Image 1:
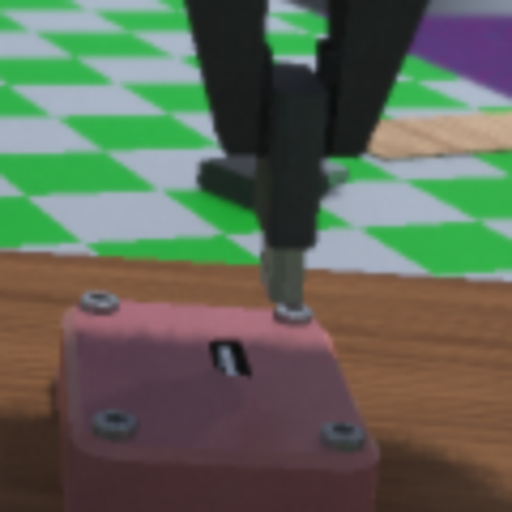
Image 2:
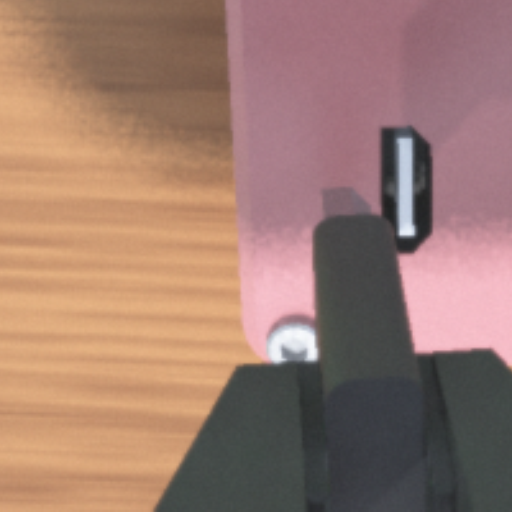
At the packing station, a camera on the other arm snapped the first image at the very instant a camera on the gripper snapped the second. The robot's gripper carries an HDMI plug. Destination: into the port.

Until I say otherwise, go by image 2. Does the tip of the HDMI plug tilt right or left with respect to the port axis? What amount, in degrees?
3 degrees left
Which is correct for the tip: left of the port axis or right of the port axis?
left
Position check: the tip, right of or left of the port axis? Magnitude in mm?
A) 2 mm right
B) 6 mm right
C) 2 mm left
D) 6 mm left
D
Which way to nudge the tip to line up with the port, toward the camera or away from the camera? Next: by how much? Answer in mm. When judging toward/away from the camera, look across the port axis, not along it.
1 mm away
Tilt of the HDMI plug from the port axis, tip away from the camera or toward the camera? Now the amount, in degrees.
0 degrees
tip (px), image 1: (279, 290)
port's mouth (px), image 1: (228, 356)
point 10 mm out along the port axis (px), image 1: (235, 291)
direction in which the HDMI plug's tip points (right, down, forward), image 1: [-0.06, 0.94, 0.33]
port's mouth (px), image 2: (406, 191)
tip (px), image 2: (347, 251)
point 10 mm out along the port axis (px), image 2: (413, 247)
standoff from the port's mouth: 11 mm
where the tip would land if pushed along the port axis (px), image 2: (344, 191)
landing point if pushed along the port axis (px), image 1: (271, 359)
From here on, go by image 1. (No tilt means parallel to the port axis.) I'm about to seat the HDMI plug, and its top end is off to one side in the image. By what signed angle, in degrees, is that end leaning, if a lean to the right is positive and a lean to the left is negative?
-3°
